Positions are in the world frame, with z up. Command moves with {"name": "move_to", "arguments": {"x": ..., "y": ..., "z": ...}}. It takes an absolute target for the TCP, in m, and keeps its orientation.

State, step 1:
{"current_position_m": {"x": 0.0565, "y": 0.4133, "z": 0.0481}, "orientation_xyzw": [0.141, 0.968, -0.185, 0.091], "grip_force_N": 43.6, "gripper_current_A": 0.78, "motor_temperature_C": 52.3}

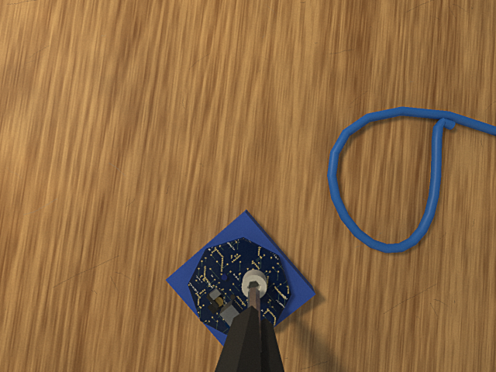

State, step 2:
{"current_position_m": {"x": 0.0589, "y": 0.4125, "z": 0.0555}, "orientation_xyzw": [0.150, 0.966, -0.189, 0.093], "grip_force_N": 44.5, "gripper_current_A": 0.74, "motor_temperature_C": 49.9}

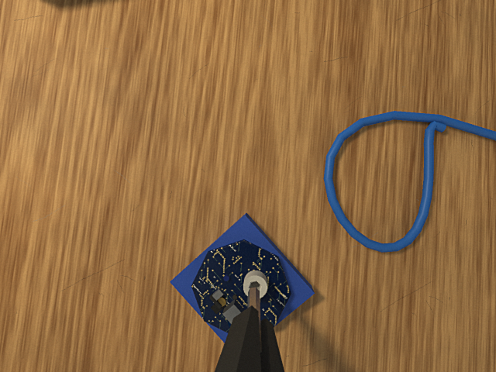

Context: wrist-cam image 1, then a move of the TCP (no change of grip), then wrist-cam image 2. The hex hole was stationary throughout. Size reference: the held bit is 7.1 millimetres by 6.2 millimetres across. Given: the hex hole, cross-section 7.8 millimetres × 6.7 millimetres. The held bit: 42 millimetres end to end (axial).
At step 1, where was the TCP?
{"x": 0.0565, "y": 0.4133, "z": 0.0481}
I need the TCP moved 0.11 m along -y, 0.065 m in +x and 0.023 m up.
{"name": "move_to", "arguments": {"x": 0.1239, "y": 0.3025, "z": 0.0785}}
